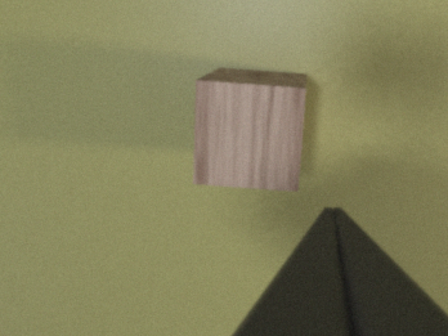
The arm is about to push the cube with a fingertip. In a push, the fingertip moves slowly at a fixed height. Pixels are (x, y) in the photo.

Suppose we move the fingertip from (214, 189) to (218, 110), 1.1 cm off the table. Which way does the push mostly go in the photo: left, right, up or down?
up

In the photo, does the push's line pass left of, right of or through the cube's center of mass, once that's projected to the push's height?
Left of it

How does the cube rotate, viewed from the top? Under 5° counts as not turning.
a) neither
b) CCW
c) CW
c
